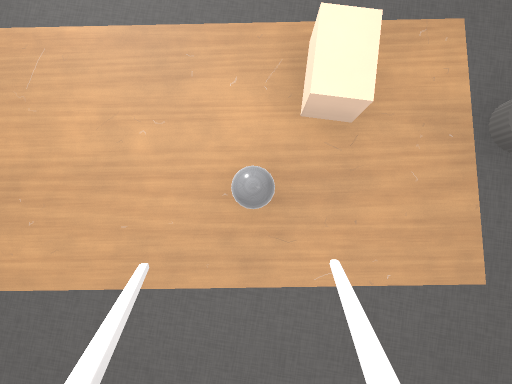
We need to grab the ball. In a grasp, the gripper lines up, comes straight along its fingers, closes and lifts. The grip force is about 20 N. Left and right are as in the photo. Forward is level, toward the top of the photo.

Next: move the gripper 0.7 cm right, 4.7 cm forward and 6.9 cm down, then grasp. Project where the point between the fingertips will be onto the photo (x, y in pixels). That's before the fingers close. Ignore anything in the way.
(254, 184)

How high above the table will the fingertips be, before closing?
2.2 cm

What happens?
It's held firmly, and lifts cleanly.

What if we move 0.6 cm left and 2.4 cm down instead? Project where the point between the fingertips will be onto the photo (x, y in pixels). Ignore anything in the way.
(232, 256)

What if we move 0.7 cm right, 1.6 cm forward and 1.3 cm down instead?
(254, 229)

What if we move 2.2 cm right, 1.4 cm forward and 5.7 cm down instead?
(276, 229)

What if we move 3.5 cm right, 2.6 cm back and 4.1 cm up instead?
(332, 361)
